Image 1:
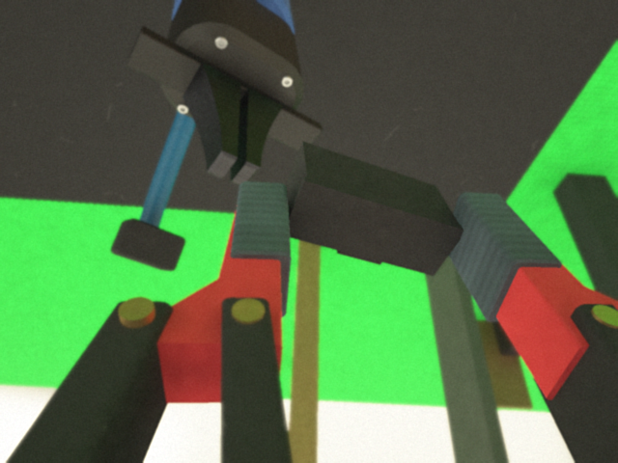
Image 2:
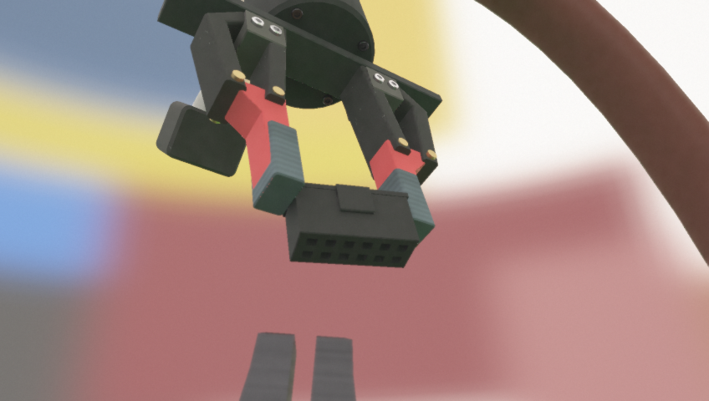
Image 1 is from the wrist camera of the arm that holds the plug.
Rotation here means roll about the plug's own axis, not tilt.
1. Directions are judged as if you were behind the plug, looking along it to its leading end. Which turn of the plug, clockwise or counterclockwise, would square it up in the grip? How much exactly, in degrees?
16 degrees counterclockwise

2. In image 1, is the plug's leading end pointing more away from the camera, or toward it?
Away

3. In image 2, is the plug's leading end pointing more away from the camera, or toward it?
Toward
